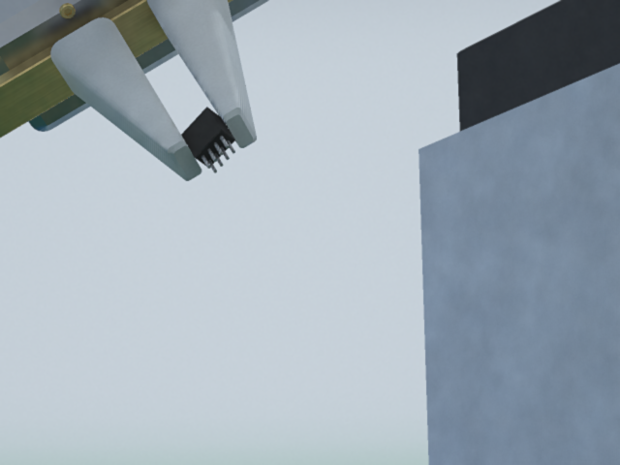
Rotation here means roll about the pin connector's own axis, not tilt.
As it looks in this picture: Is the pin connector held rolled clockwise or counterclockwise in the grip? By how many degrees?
counterclockwise, 20°
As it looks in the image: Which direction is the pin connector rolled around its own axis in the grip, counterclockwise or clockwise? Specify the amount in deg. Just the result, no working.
counterclockwise, 20°
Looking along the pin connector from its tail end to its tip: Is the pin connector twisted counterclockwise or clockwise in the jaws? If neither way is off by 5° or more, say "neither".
clockwise
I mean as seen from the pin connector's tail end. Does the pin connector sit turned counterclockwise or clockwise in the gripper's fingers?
clockwise
